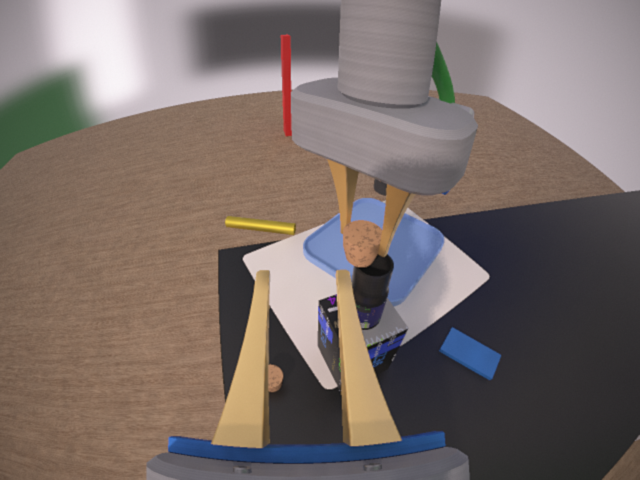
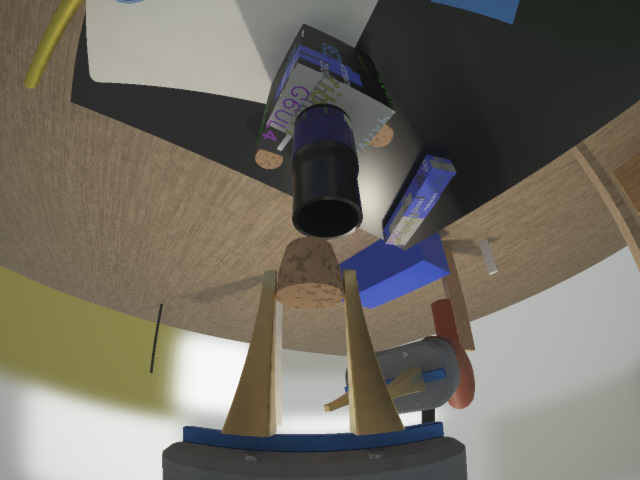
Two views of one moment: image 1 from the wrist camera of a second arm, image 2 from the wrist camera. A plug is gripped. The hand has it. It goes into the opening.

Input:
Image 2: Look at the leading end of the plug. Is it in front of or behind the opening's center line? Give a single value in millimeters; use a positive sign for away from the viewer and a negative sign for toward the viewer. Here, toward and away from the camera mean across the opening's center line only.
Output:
9.3
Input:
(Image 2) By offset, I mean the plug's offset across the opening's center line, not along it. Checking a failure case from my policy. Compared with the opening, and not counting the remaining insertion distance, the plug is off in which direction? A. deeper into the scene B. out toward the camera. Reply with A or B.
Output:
A
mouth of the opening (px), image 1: [374, 263]
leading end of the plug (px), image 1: [359, 256]
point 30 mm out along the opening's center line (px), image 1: [380, 233]
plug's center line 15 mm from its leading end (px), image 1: [362, 241]
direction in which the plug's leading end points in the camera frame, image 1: [-0.02, 0.73, 0.69]
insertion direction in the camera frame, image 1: [-0.02, 0.73, 0.68]
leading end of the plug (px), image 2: [309, 249]
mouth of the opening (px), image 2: [327, 220]
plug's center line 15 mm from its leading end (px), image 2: [309, 280]
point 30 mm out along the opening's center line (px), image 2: [330, 283]
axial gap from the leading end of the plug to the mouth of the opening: 9.1 mm
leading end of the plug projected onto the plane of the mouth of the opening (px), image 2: [309, 232]
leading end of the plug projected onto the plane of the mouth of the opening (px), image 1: [358, 264]
